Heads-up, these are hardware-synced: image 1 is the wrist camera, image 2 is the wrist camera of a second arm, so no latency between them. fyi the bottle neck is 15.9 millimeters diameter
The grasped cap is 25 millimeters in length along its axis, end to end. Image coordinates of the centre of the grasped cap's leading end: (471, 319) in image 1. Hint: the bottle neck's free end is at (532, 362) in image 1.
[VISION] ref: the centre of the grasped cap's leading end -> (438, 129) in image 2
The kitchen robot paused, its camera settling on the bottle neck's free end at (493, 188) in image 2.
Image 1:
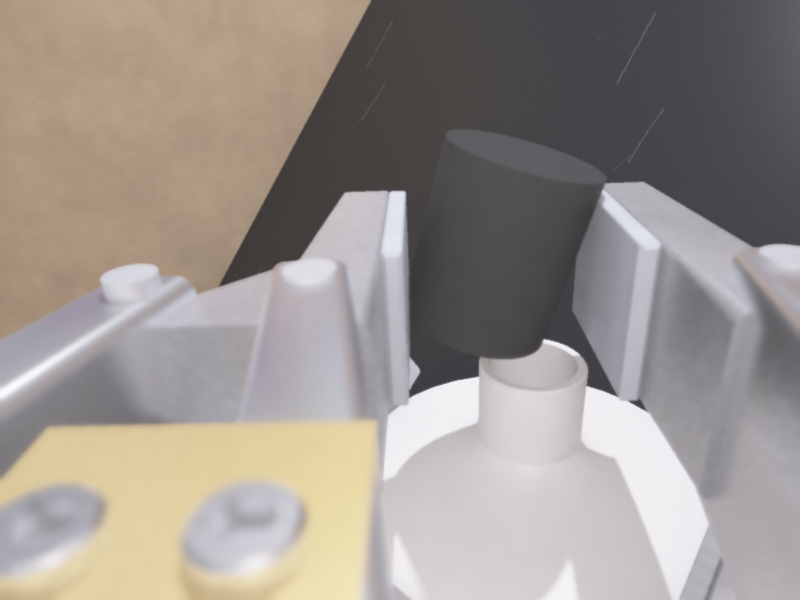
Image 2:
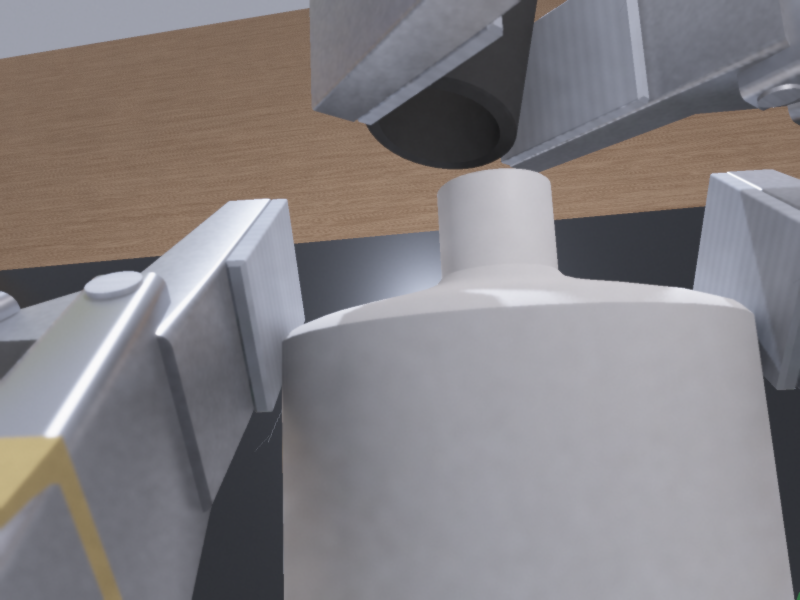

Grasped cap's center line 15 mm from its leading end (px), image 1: (502, 224)
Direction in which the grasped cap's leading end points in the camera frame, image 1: [-0.23, 0.87, 0.44]
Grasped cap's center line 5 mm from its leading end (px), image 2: (444, 98)
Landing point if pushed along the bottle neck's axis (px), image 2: (441, 178)
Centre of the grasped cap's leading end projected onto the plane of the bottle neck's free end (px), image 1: (471, 361)

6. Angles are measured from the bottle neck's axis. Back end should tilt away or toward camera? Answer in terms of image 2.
toward

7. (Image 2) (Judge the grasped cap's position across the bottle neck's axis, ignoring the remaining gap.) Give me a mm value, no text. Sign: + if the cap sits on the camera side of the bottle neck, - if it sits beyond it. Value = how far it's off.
6

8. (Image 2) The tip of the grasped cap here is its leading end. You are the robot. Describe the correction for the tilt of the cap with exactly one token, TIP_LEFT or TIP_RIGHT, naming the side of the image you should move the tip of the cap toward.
TIP_RIGHT

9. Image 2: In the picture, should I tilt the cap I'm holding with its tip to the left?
No

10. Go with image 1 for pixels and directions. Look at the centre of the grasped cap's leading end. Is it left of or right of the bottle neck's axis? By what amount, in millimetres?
9 mm left

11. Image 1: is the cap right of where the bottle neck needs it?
no
